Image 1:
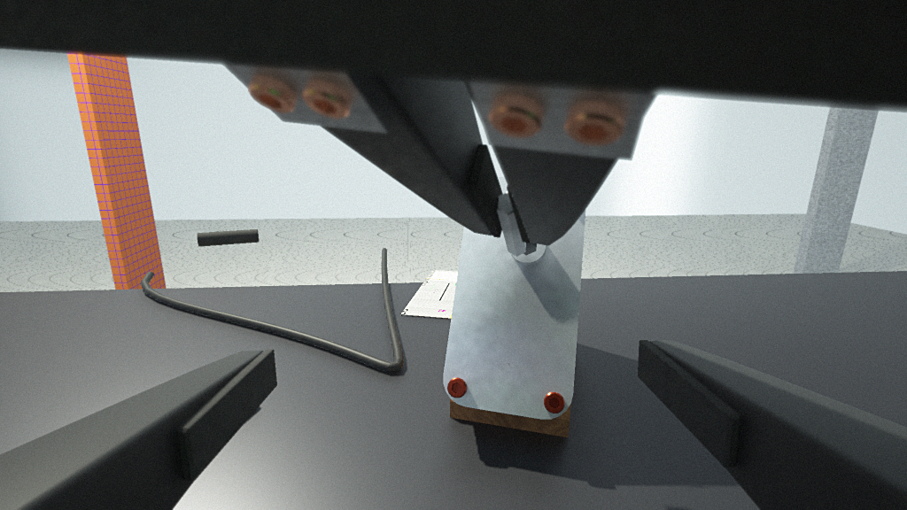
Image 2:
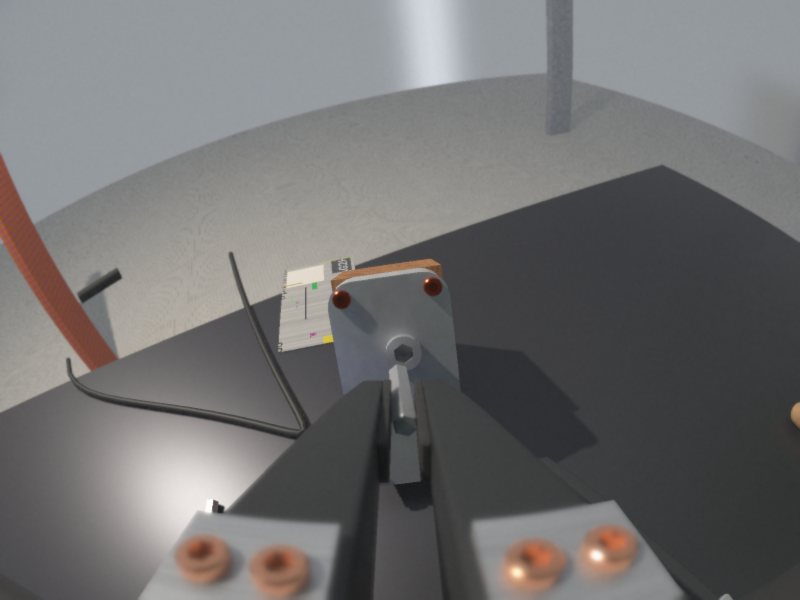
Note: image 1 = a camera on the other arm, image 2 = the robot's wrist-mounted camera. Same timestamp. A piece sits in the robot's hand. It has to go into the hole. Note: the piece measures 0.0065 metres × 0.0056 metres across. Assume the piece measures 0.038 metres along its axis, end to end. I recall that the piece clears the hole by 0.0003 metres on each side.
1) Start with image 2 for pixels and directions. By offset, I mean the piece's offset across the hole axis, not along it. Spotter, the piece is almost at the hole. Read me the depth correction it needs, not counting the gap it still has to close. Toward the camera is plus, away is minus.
+3.7 mm
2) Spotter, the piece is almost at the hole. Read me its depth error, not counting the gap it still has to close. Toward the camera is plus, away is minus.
-3.7 mm
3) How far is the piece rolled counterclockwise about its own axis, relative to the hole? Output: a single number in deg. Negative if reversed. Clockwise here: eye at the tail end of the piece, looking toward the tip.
4
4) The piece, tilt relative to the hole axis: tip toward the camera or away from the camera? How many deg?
0°
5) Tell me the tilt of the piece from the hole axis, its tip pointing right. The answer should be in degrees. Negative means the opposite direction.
-1
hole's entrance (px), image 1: (527, 245)
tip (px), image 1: (517, 247)
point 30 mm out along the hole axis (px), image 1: (520, 213)
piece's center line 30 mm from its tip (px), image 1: (510, 213)
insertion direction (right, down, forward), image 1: [0.22, 0.28, 0.94]
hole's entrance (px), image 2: (403, 353)
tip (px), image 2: (398, 372)
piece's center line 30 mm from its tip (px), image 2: (403, 412)
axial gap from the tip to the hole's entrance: 8.5 mm
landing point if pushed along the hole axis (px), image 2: (398, 364)
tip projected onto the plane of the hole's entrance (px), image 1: (519, 254)
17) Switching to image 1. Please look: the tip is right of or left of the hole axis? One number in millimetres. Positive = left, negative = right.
3.4
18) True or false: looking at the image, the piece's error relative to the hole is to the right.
False
